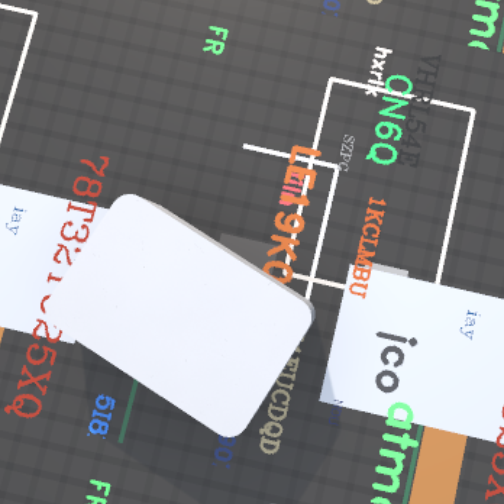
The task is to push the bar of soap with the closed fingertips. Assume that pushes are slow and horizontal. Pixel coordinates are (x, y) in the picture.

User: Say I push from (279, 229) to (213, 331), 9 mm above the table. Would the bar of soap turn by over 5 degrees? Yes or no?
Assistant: Yes
